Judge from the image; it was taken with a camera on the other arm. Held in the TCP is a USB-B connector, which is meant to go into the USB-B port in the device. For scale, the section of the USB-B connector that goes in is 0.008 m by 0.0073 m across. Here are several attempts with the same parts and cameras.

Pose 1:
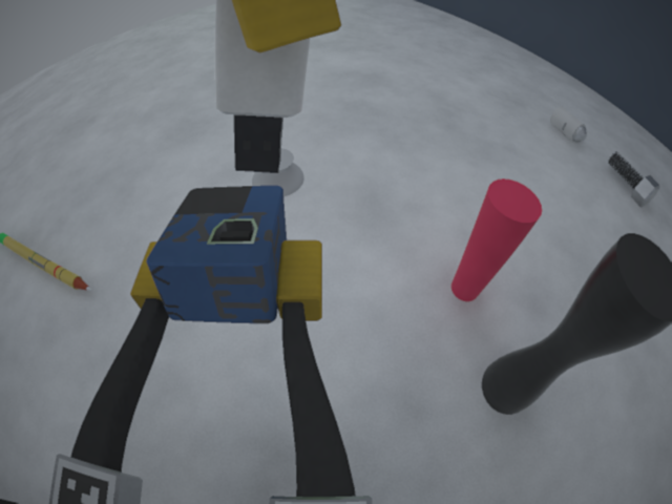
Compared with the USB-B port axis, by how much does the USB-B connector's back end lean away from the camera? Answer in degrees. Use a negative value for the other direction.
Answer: -10
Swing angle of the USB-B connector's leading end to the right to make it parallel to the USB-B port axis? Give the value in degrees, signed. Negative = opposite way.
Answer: 5

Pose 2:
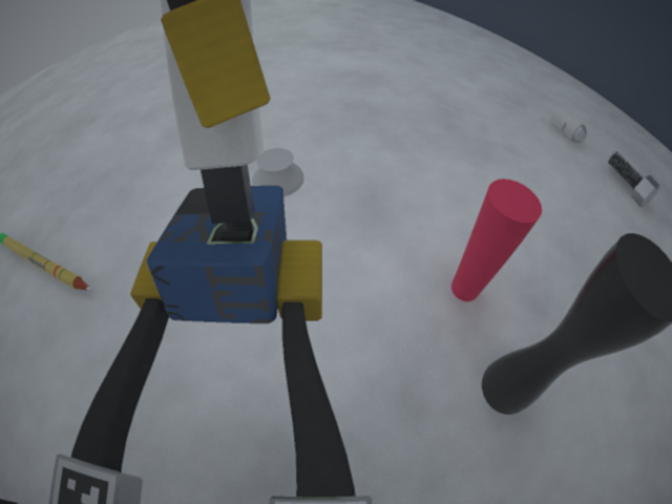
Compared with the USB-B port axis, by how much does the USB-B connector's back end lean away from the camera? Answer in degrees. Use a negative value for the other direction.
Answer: 5
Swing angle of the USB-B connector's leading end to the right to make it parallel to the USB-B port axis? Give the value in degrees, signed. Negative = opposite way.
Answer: -2

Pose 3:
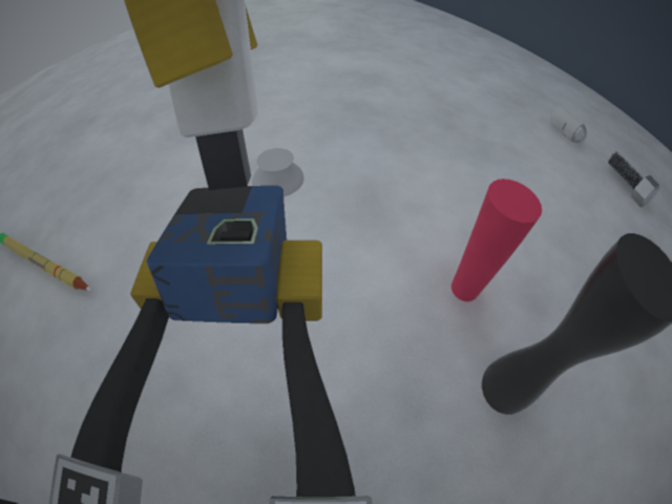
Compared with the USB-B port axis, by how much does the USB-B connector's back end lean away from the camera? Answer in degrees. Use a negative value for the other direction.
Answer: 0
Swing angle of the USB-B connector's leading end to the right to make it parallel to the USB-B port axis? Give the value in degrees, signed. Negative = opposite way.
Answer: -4

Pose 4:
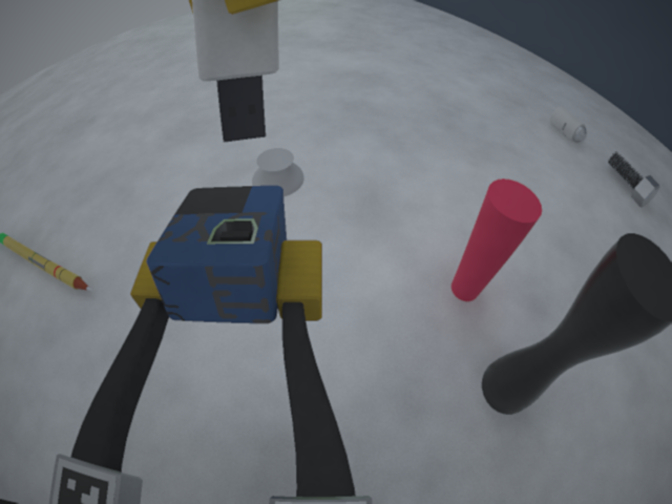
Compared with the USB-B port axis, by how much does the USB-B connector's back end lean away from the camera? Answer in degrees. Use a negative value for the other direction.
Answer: 0
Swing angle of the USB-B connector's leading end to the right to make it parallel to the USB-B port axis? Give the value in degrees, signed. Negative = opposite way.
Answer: 0

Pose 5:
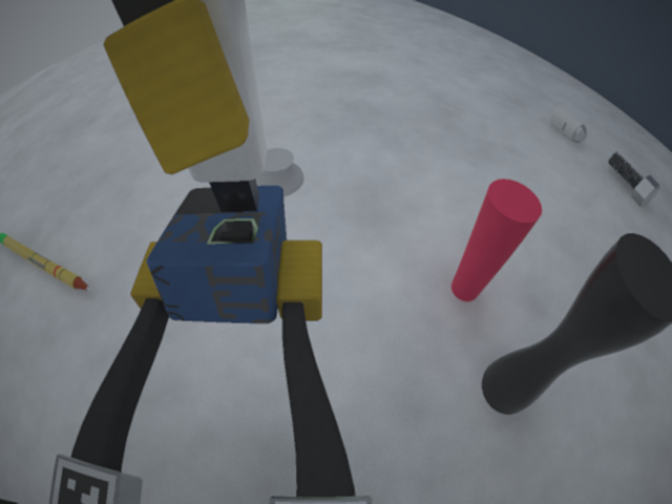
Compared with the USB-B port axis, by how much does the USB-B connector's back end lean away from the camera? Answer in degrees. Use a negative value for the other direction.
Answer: -23
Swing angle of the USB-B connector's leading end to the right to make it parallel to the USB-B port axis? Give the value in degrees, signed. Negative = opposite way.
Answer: -7

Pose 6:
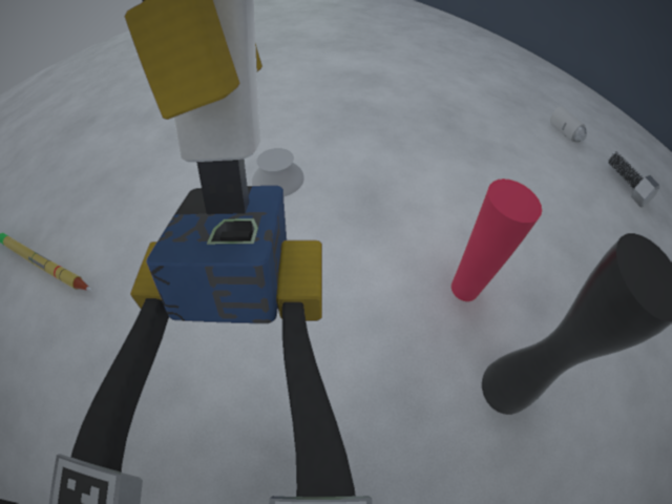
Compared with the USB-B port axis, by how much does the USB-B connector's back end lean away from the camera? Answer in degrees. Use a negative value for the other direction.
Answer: 0
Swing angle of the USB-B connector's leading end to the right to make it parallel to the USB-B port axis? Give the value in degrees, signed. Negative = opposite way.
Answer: 0

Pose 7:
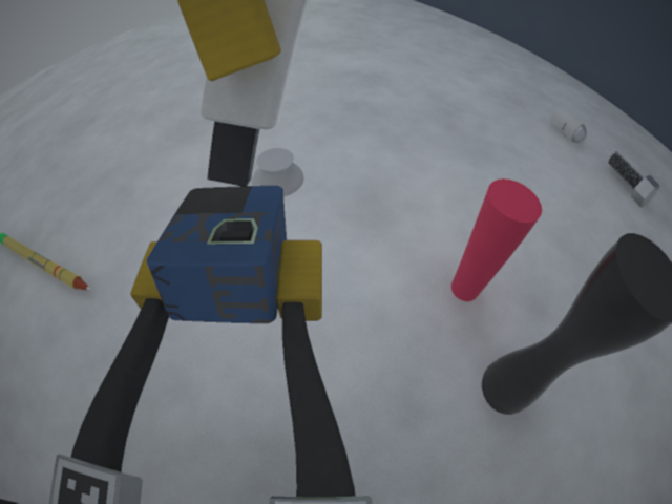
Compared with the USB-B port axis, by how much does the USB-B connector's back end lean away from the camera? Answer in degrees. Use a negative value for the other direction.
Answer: 2
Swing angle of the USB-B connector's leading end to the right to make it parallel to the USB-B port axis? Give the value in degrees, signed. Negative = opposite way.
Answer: 15
